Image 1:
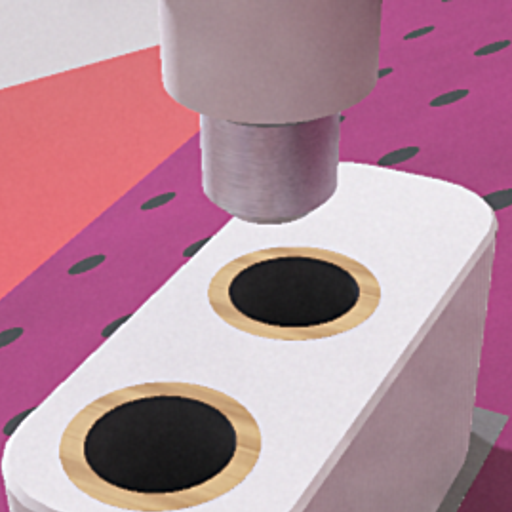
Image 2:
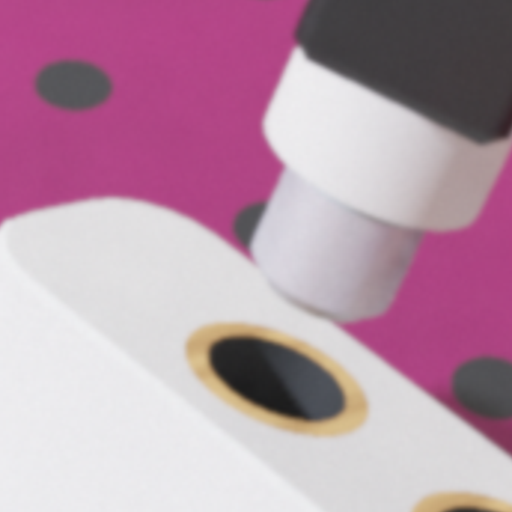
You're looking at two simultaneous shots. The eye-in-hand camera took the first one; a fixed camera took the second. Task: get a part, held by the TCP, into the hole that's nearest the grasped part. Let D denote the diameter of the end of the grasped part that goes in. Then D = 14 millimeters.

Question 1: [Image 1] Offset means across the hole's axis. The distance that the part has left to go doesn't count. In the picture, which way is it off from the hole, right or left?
left
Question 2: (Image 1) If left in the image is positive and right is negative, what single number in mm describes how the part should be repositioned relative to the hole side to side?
-2.6 mm
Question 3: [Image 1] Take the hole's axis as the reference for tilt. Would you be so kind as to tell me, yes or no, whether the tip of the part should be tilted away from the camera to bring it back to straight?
No
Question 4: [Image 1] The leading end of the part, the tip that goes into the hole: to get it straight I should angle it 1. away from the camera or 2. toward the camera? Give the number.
2
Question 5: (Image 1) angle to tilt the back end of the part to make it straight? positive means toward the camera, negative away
-2°
